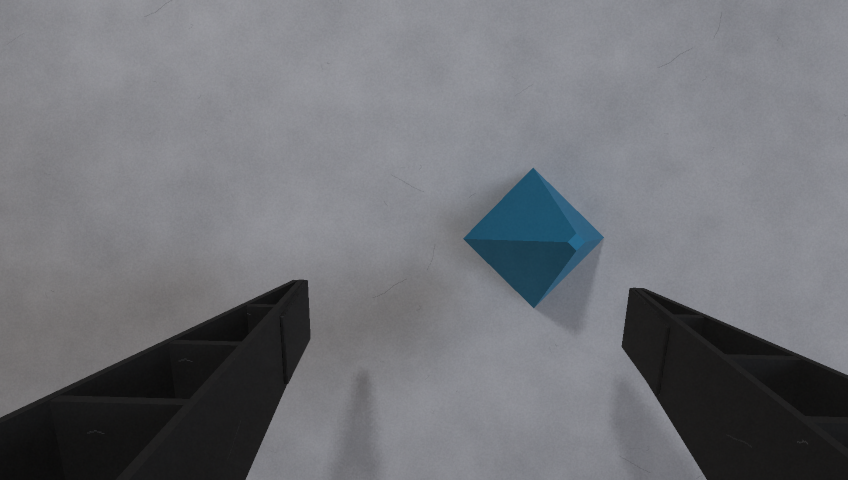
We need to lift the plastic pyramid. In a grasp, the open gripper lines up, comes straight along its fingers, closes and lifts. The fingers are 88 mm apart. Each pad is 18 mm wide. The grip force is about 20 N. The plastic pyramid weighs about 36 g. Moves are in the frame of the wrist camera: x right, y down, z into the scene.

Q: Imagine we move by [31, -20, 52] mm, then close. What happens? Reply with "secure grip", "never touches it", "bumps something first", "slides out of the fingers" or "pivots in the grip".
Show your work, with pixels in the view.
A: Open fingertips: [422, 238] and [655, 243]
Their height above the table: 19 mm
Way in: clear.
The fingers overlap it by 43 mm from their tips.
Width at the pads: 42 mm
Once gripped, the pads press on it about 25° from head-on.
Weight: about 36 g
Center of mass: [542, 238]
The pads can hold that.
Answer: secure grip

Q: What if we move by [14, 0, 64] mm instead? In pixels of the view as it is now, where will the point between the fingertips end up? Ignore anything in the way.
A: [489, 291]

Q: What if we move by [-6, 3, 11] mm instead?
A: [443, 319]

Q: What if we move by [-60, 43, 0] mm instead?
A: [249, 467]

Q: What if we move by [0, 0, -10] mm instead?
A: [469, 319]
